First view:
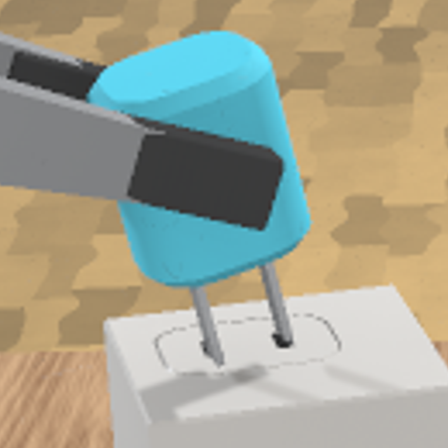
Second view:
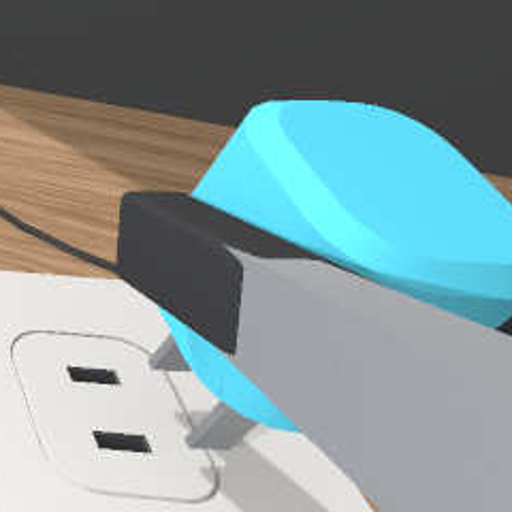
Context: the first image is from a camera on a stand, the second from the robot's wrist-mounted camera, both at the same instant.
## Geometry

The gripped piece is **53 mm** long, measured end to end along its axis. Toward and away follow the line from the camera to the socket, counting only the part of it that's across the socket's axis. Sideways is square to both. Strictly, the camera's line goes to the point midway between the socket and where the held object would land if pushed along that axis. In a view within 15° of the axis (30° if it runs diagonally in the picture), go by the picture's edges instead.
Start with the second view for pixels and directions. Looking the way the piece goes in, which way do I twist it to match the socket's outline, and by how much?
Clockwise, 6°
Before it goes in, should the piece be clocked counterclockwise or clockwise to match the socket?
clockwise
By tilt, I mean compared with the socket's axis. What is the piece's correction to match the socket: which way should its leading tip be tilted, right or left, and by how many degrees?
Right, 10 degrees
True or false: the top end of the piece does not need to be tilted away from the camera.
False
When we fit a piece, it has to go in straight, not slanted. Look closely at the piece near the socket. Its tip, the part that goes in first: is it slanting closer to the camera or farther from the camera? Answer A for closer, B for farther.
B
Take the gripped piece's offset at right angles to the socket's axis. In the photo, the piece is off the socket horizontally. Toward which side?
The right side
